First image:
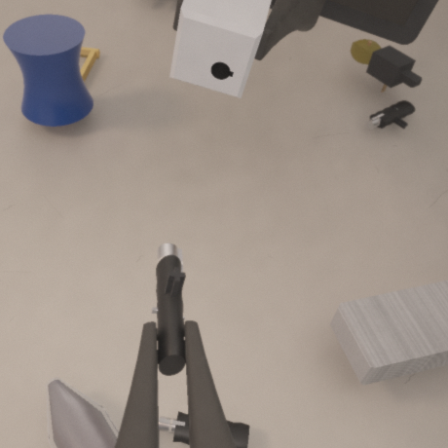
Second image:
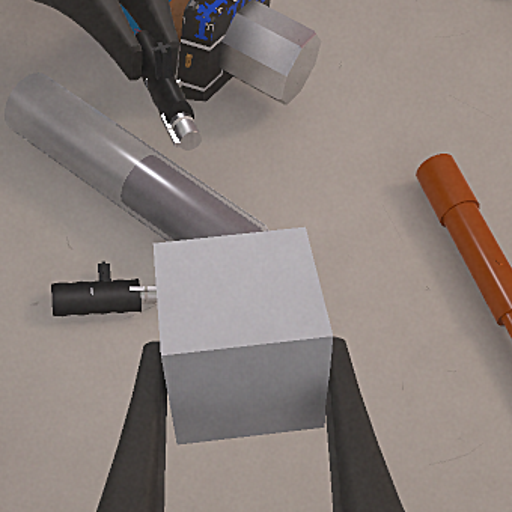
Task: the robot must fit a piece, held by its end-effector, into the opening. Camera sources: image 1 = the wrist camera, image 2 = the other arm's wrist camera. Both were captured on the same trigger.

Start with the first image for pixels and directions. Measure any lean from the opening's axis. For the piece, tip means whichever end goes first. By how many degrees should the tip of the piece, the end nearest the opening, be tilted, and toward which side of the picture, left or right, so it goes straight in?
15° to the right

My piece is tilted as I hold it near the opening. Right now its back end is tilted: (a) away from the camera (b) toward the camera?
b

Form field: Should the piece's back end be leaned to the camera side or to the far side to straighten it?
The back end should be leaned 8° to the far side.

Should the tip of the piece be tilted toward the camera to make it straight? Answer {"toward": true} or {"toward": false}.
{"toward": true}

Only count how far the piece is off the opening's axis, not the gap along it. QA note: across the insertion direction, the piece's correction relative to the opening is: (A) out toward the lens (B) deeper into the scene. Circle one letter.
A
